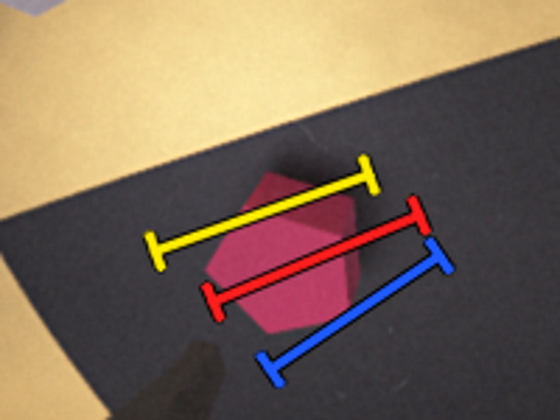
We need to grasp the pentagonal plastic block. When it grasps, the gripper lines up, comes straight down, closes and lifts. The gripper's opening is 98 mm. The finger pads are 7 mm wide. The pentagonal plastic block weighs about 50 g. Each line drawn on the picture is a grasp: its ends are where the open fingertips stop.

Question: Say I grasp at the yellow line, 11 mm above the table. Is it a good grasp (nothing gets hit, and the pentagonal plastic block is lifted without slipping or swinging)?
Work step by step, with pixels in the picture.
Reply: Open fingertips: [155, 251] and [368, 174]
Way in: clear.
The fingers overlap it by 16 mm from their tips.
They only catch its edge, so the first finger pushes it aside.
Answer: No
